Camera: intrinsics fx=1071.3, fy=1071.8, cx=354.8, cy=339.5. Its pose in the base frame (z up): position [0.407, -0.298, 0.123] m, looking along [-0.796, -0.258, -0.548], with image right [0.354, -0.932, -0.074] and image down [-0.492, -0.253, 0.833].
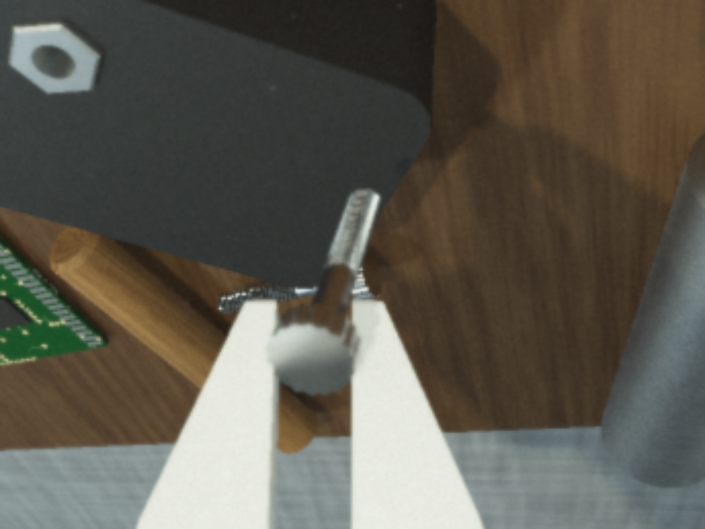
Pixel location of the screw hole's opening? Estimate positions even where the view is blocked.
[53, 62]
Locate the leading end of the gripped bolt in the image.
[365, 200]
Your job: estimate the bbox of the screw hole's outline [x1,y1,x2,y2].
[31, 44, 75, 78]
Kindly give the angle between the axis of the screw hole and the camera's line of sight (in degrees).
46 degrees
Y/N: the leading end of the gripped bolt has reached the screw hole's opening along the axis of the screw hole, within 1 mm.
no
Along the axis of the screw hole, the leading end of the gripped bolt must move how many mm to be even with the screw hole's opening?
10 mm
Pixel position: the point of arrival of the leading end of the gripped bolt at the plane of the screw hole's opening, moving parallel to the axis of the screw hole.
[370, 140]
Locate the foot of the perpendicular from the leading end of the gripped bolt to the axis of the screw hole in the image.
[33, 122]
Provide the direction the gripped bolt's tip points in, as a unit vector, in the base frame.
[-0.23, -0.21, -0.95]
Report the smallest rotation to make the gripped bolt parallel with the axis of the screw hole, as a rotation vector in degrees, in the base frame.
[12, -14, 0]
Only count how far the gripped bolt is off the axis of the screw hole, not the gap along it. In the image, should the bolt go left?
Yes
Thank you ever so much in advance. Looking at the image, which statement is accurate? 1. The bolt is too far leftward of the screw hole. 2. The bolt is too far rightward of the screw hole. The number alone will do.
2
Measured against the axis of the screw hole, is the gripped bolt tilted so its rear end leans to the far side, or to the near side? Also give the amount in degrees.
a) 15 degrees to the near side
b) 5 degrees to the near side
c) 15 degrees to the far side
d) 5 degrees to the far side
a
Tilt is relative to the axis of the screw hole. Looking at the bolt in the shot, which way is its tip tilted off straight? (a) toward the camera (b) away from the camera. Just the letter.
b
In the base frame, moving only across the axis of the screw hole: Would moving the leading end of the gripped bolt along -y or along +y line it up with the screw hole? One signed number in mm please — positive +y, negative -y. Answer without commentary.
41
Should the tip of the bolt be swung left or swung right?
It should be swung left.
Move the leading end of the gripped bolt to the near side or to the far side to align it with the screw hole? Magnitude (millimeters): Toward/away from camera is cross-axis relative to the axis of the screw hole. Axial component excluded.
near side, 1 mm
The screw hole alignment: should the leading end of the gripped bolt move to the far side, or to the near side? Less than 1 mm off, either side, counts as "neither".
neither
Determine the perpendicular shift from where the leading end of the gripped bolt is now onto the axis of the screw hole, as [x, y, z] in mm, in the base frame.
[-4.0, 40.9, 0.0]
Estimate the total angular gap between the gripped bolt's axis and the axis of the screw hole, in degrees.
18 degrees
